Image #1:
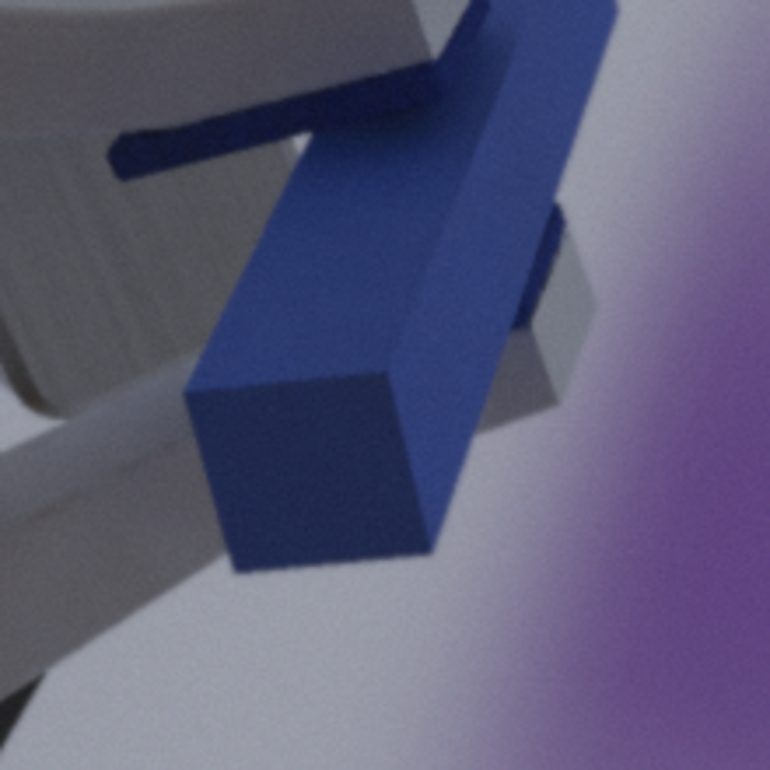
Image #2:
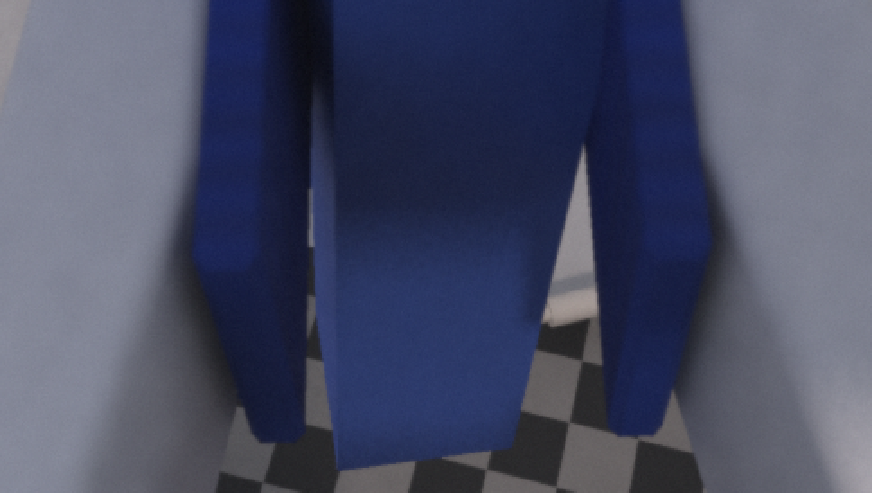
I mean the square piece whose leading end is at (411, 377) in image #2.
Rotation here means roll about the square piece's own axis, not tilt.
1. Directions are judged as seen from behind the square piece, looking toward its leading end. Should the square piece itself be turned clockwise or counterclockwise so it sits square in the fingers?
clockwise
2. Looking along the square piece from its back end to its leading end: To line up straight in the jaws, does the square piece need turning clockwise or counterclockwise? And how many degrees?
8 degrees clockwise
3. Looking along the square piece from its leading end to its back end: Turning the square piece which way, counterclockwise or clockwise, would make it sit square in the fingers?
counterclockwise
